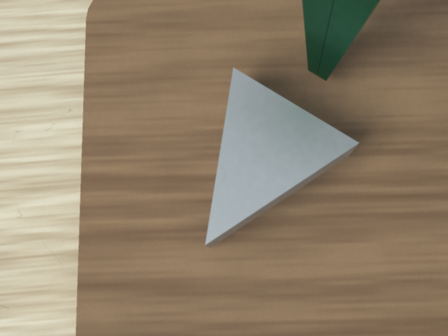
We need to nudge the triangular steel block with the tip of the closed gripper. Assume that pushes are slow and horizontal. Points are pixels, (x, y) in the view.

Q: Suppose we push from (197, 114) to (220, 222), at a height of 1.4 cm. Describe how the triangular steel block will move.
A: It slides, and turns counterclockwise by about 15° (seen from above).
